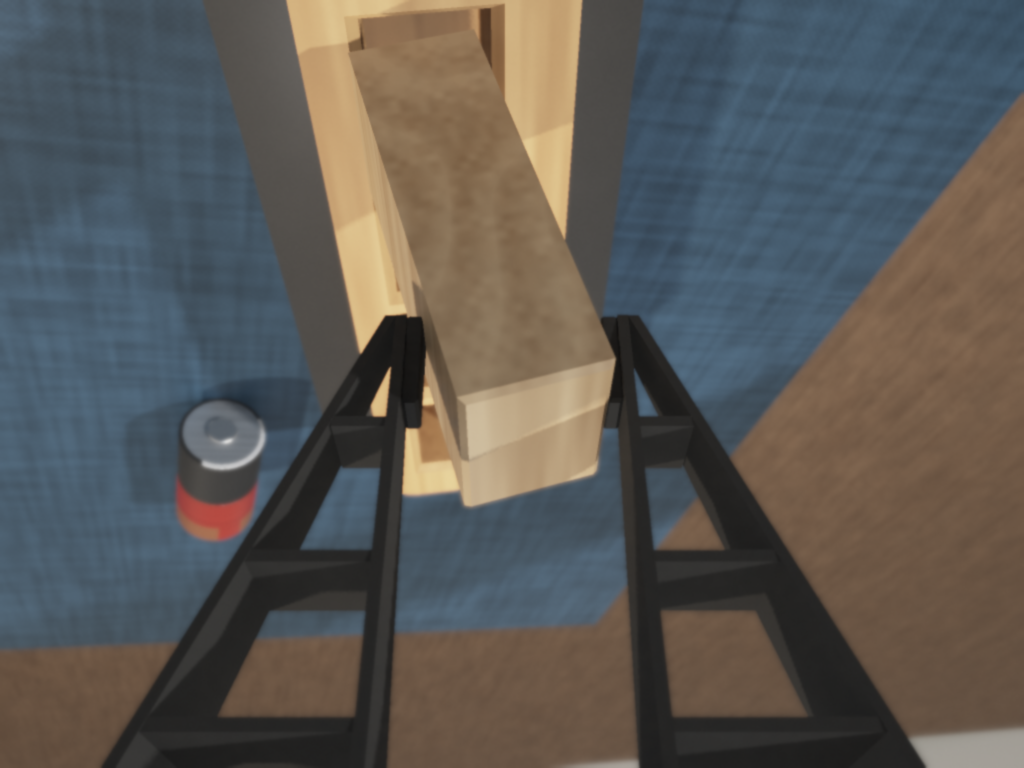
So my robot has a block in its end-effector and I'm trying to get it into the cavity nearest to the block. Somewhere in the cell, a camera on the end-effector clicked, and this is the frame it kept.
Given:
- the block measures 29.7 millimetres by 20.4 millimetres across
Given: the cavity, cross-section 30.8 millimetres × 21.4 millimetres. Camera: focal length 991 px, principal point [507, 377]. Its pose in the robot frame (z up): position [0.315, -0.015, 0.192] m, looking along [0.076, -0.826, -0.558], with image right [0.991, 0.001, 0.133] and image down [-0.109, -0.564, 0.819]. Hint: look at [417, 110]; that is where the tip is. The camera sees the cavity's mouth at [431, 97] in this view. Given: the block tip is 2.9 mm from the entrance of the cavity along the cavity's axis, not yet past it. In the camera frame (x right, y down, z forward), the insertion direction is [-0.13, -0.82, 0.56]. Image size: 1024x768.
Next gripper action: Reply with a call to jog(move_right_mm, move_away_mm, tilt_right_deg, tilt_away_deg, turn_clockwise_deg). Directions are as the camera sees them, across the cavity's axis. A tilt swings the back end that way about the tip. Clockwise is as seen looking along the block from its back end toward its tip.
jog(2.7, 0.2, -9, -1, 0)

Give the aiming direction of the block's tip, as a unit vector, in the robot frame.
[-0.15, 0.02, -0.99]

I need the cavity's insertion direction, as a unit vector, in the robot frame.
[0.00, 0.00, -1.00]

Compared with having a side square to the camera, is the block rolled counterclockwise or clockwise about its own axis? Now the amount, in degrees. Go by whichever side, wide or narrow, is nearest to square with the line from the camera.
clockwise, 11.1°

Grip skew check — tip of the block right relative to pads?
no

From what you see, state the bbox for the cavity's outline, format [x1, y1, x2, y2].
[358, 15, 494, 169]

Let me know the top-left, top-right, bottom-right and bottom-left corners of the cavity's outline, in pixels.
[358, 26], [492, 15], [494, 158], [378, 169]

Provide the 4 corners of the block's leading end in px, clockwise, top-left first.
[352, 52], [467, 31], [471, 159], [372, 179]

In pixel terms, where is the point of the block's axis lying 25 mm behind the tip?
[454, 215]

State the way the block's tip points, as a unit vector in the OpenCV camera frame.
[-0.28, -0.80, 0.52]

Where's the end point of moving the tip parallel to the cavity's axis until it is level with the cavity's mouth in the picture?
[415, 98]

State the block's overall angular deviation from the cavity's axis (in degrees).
9.0°
